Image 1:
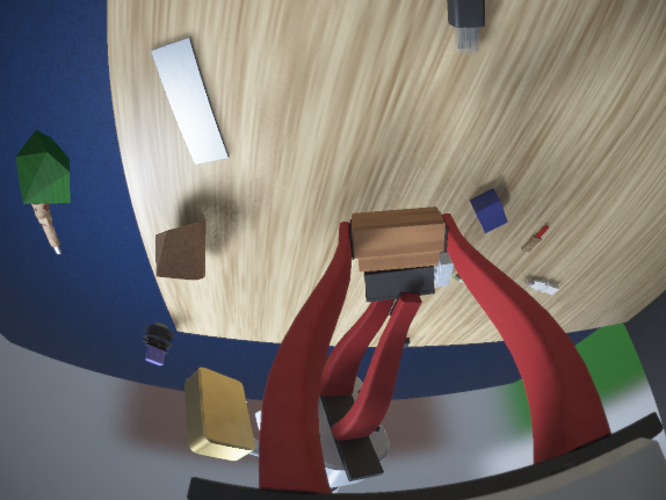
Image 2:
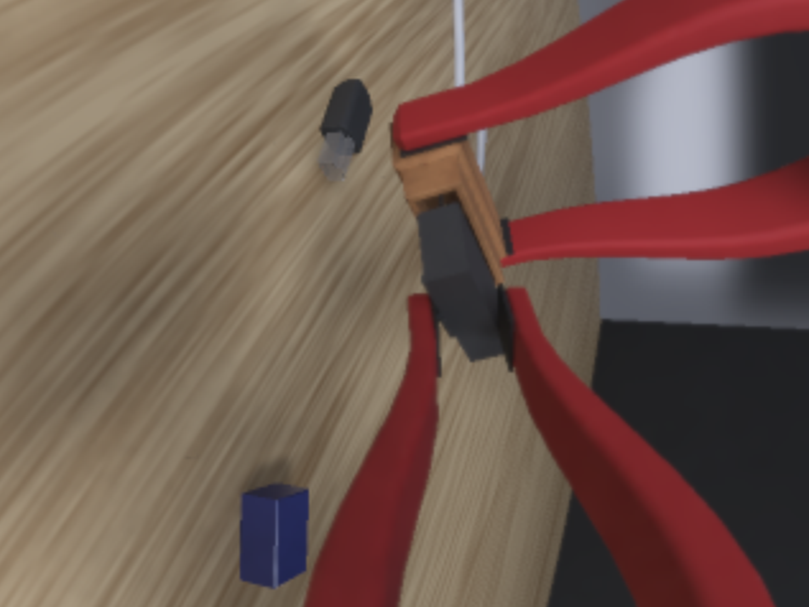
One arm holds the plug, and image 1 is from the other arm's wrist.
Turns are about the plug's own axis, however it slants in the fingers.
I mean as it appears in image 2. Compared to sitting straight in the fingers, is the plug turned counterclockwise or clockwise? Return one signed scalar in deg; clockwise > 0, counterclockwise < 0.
-18
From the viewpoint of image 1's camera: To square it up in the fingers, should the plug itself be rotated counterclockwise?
Yes
